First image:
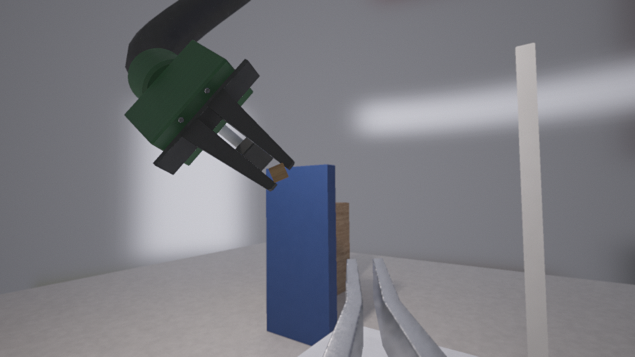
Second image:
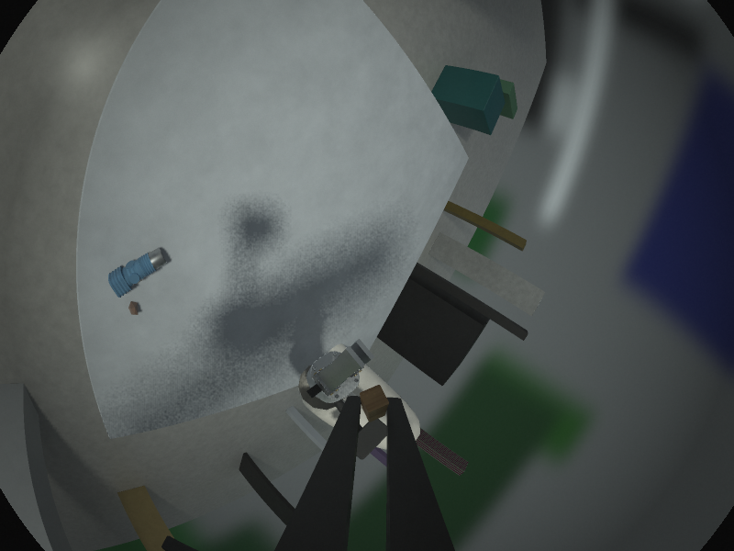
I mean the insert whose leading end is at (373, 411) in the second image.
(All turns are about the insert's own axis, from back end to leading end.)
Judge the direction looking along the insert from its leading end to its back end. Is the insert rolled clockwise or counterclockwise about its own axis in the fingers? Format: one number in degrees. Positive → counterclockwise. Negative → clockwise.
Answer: -27
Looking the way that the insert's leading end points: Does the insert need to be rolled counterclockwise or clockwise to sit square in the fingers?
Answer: Clockwise
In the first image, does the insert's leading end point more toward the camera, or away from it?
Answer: Toward
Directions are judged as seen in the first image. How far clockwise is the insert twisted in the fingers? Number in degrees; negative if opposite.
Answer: 27
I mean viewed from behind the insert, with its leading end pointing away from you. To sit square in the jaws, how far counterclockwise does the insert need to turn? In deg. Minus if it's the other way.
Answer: -27
